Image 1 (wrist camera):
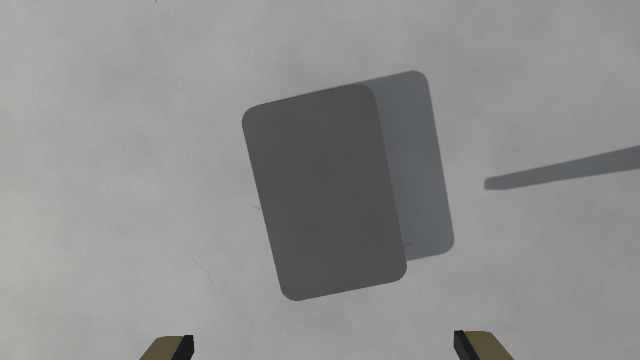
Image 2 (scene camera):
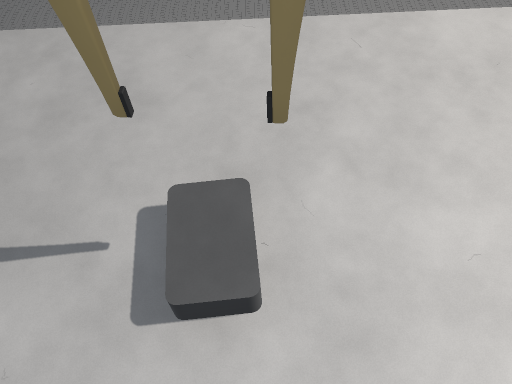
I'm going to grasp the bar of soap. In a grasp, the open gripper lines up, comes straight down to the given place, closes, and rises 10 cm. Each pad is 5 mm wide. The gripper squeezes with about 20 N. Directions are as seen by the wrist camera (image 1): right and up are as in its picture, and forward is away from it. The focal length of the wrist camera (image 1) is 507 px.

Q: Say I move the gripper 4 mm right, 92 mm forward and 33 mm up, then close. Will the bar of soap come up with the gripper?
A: Yes

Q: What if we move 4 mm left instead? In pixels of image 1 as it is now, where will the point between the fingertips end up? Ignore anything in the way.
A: [306, 340]

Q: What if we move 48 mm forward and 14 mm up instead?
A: [322, 255]

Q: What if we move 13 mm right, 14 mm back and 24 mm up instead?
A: [381, 252]
